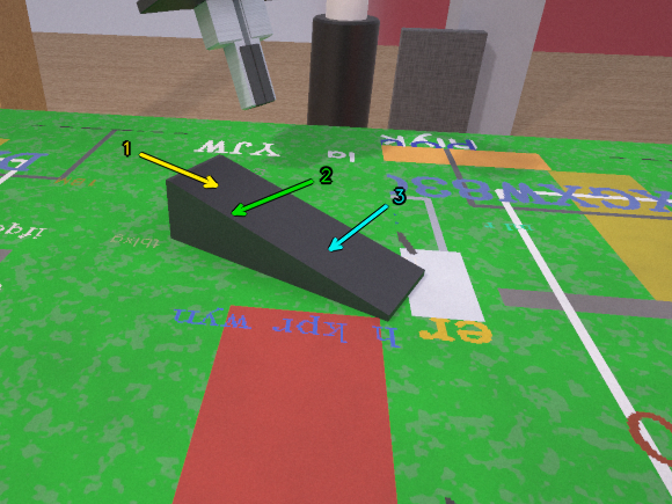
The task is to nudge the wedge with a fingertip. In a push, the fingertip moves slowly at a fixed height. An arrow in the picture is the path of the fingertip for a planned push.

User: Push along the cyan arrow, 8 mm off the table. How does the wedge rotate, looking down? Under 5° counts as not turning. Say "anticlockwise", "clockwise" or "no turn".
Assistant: clockwise
